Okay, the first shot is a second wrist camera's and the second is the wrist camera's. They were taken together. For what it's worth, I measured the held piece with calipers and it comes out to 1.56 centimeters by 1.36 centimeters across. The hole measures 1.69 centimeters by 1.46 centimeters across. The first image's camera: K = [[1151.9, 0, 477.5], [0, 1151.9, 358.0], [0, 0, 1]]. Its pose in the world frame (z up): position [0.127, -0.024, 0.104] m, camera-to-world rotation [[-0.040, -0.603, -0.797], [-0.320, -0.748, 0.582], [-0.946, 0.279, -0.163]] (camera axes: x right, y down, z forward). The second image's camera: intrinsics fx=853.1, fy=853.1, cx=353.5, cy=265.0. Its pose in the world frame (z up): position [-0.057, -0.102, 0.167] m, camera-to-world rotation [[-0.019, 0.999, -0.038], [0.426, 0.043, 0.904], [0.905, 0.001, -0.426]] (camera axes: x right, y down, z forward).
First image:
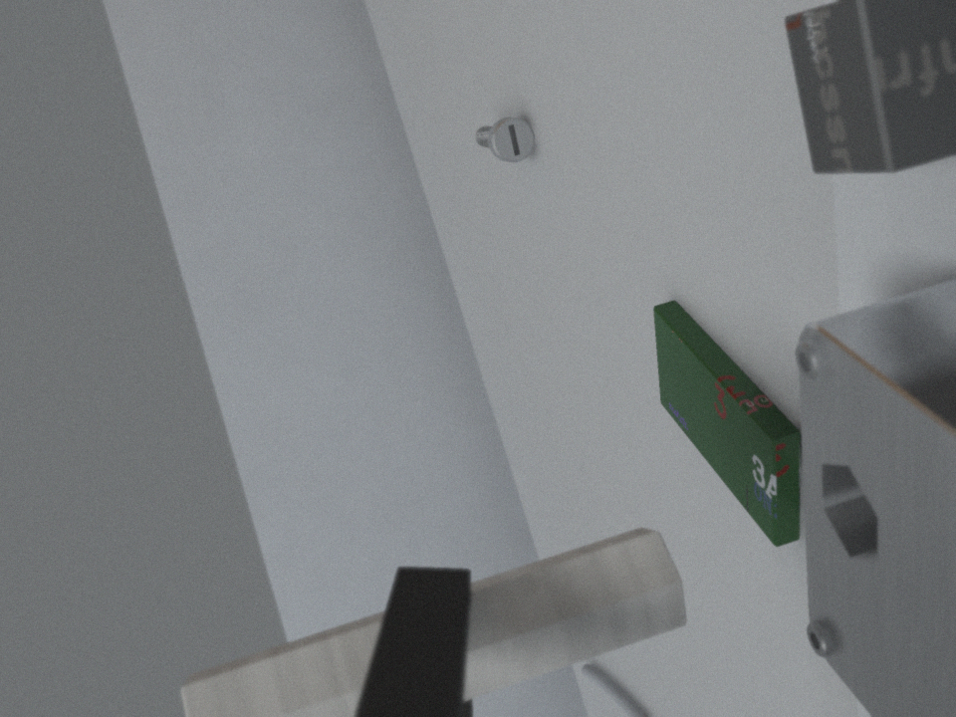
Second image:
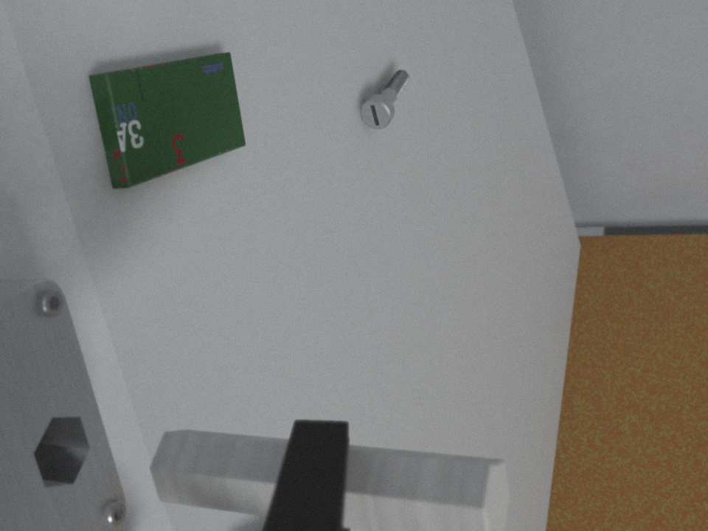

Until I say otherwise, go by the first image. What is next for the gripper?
It's lined up and straight, so guide it straight in.
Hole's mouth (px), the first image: (849, 512)
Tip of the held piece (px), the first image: (665, 574)
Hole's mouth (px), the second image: (63, 451)
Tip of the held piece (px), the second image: (172, 464)
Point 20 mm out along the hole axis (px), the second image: (136, 460)
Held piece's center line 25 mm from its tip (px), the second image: (279, 477)
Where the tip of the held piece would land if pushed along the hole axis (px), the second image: (63, 451)
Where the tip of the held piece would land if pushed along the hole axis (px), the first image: (848, 512)
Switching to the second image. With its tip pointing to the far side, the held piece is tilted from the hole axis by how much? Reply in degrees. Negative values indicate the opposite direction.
0
